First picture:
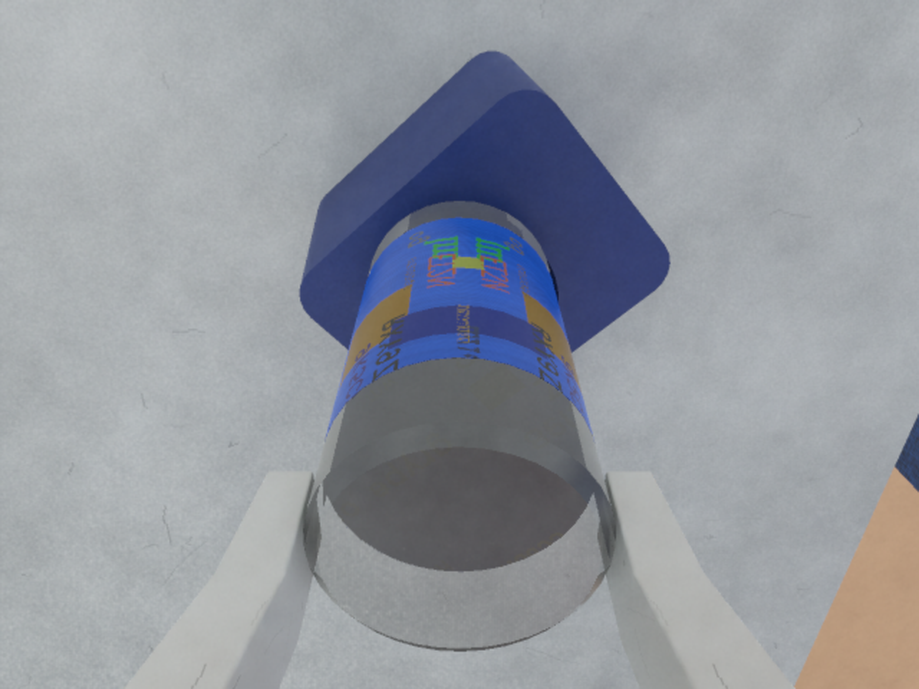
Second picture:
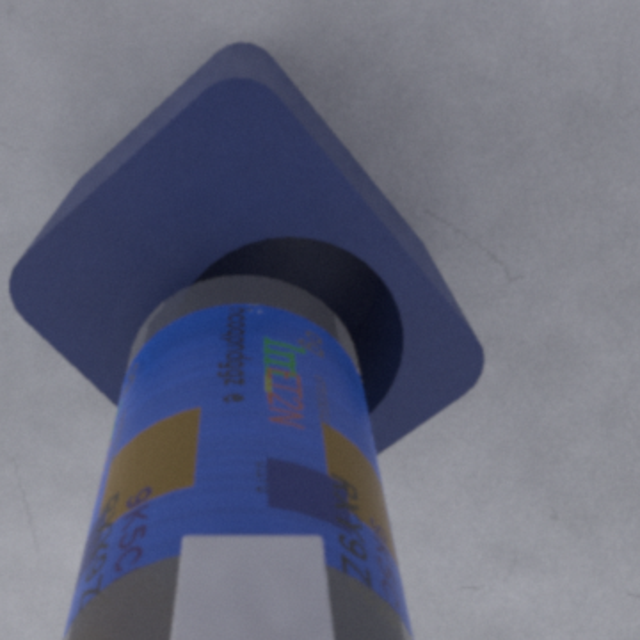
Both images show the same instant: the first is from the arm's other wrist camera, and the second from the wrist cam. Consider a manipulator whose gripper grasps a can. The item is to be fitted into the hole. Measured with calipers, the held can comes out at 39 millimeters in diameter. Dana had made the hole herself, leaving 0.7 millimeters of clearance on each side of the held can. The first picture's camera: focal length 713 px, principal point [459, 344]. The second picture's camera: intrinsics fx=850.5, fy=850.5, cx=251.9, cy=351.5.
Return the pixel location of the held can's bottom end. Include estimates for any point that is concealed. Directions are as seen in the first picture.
[459, 284]
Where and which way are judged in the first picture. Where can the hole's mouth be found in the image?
[471, 307]
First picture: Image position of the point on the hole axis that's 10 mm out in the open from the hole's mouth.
[476, 328]
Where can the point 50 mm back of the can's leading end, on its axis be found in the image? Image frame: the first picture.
[459, 421]
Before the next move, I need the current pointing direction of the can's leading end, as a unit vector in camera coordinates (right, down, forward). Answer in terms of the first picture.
[0.00, -0.50, 0.86]
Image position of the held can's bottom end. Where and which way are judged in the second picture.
[243, 372]
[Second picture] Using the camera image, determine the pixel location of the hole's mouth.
[287, 347]
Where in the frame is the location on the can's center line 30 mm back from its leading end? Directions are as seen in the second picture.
[241, 485]
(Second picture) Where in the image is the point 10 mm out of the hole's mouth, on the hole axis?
[290, 373]
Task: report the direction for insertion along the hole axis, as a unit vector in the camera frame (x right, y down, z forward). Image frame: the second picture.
[0.00, -0.43, 0.90]
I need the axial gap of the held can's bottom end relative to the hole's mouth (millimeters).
3.6 mm
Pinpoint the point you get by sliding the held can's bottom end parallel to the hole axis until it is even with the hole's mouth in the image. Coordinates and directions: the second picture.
[243, 362]
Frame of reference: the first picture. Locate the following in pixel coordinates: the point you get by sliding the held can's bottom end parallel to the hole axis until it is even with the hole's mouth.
[458, 277]
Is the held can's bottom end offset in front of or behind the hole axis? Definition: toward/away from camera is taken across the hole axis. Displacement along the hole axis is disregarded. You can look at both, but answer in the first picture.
In front
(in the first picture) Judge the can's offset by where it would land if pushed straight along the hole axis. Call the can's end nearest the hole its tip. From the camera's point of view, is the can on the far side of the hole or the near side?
The near side
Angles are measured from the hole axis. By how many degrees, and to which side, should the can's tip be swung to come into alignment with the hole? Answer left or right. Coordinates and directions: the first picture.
5 degrees, left
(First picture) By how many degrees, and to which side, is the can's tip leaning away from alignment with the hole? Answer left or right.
5 degrees, right
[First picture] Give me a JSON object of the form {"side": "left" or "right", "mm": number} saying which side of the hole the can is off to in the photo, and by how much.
{"side": "left", "mm": 1.4}
